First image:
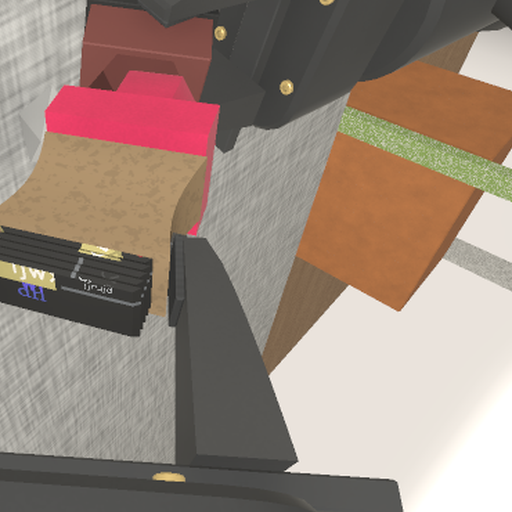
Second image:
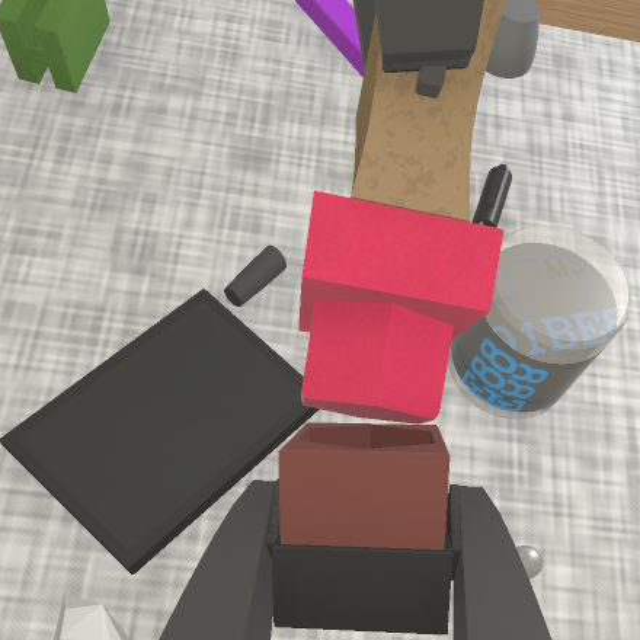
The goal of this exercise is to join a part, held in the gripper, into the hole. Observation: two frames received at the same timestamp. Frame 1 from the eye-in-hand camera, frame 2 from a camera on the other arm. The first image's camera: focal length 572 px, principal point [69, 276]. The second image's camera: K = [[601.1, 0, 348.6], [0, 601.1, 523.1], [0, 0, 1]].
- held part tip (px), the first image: [155, 113]
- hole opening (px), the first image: [138, 97]
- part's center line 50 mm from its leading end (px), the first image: [98, 222]
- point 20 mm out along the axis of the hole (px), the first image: [131, 144]
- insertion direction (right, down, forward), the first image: [0.16, -0.83, 0.54]
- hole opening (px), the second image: [368, 435]
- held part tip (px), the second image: [365, 412]
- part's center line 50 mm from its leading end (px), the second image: [405, 152]
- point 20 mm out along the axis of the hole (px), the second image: [370, 336]
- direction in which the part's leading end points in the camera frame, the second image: [-0.15, 0.98, 0.09]
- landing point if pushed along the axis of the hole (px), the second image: [365, 439]
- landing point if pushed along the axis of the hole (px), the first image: [156, 100]
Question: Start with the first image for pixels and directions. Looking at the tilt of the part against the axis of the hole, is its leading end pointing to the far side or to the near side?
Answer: far side
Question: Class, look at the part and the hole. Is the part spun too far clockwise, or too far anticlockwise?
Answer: anticlockwise
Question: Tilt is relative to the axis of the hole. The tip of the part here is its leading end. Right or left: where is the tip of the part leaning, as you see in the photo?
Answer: right
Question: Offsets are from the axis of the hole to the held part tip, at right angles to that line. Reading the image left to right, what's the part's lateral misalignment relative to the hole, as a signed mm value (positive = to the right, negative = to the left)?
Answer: +6 mm
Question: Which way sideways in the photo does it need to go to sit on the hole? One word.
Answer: left
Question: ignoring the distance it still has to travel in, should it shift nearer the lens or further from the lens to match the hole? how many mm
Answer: nearer the lens, 1 mm
